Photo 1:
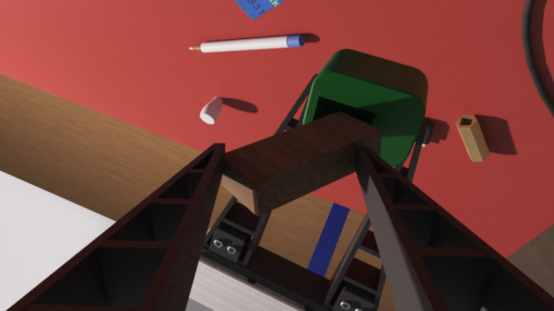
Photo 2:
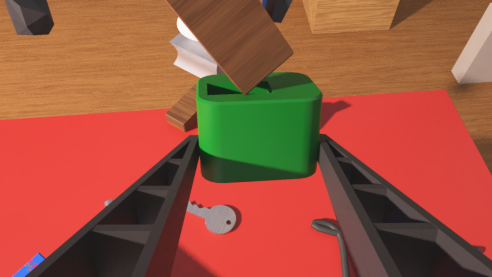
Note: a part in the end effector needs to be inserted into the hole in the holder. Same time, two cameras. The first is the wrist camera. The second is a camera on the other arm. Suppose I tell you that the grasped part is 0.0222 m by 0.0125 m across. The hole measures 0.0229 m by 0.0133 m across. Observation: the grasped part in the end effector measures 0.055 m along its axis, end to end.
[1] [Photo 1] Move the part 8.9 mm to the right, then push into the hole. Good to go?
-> No. That move goes the wrong way. Swing the part's tail end 34.1° to the right and 14.9° toward the viewer, pivoting on its tip. Twist it 13.2° clockwise, as seen from its tail end. Shift the part 8.9 mm to the left. Then push it straight in.
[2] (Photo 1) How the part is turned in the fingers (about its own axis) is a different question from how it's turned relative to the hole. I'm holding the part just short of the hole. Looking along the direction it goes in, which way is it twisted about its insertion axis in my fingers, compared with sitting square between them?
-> Counterclockwise
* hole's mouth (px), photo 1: (342,119)
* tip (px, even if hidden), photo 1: (361,134)
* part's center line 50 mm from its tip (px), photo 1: (250,179)
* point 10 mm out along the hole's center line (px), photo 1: (337,130)
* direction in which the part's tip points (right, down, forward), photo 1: [0.82, -0.32, 0.48]
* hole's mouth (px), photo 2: (238,87)
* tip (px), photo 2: (263,70)
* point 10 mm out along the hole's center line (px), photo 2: (238,60)
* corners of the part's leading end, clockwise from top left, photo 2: (236,84), (279,47), (292,54), (246,94)
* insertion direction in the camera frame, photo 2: [0.00, 0.90, 0.43]
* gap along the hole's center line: 6.4 mm
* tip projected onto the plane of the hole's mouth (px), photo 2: (263,87)
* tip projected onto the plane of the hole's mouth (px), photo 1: (363,127)
